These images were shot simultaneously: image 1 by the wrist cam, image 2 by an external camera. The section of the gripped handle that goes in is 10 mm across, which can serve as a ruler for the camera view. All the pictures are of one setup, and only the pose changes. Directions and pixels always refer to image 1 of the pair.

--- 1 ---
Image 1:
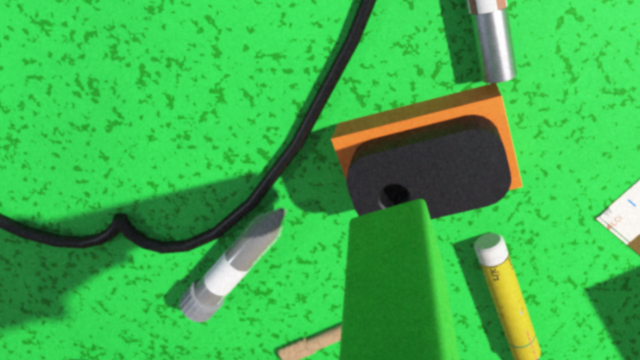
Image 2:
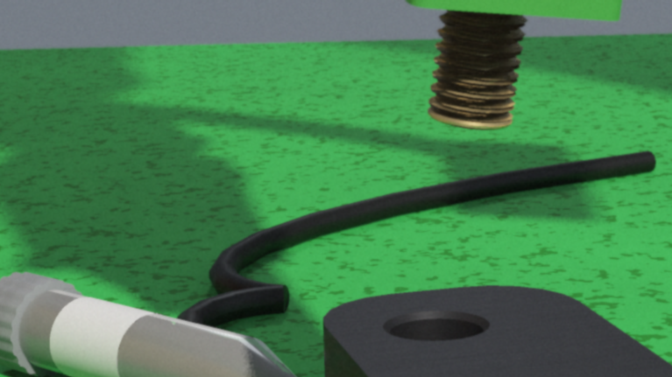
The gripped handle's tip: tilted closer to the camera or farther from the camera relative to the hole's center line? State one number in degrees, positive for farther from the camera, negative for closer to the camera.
9
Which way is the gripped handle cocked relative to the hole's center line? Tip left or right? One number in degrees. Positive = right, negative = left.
-3
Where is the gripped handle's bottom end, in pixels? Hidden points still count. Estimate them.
[395, 224]

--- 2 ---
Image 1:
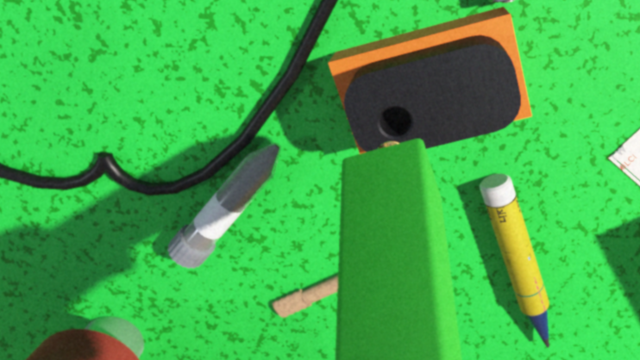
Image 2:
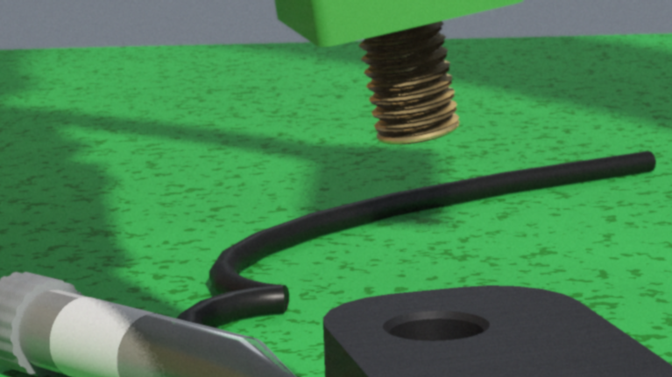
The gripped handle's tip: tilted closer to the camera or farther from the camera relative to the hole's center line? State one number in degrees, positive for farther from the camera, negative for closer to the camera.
-8
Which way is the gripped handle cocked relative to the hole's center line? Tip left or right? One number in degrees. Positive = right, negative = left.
-6
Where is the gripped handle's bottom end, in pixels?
[391, 154]

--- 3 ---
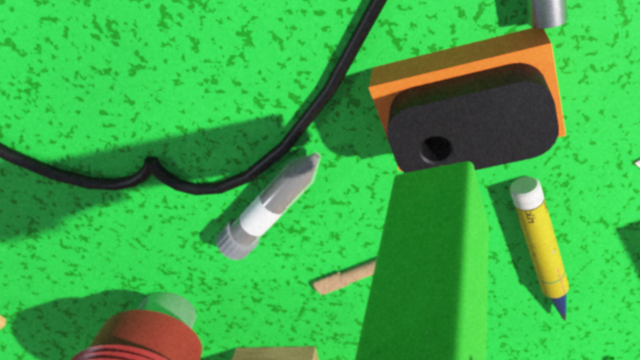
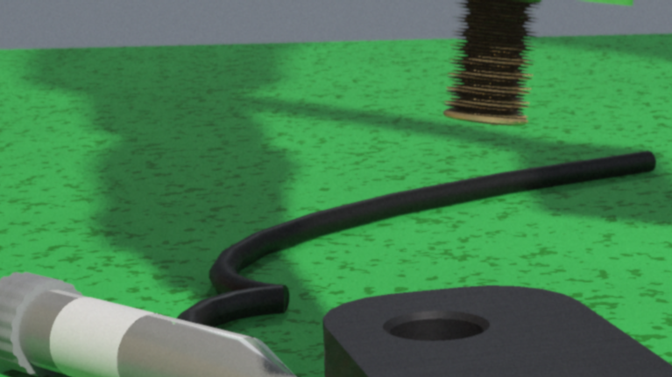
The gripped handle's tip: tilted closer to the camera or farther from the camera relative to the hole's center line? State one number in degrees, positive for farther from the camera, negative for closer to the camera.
8
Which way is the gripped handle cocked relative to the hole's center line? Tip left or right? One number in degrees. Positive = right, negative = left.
4
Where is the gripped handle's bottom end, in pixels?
[444, 178]
